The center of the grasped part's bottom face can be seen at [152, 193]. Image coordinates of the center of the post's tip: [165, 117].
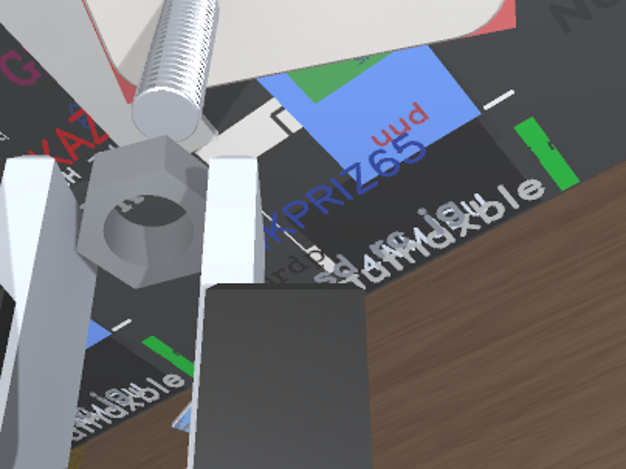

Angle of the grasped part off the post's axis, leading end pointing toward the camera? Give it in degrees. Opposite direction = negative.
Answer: -8
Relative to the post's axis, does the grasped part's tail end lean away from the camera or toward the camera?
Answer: Toward
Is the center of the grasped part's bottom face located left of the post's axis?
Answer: No
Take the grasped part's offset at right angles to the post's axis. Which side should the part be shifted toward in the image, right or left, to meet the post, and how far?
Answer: Left, 0.7 mm
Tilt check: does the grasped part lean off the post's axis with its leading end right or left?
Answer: Left
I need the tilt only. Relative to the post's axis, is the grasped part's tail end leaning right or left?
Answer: Right
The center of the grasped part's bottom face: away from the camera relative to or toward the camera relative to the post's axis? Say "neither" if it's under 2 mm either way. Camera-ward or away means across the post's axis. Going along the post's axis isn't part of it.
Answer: Away
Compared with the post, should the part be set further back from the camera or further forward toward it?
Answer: Further forward
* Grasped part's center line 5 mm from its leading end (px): [150, 215]
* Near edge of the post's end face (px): [171, 89]
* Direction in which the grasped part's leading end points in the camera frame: [-0.12, -0.53, 0.84]
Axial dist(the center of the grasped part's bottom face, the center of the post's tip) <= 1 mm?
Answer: No
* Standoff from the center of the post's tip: 12.7 mm
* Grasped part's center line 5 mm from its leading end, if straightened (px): [145, 219]
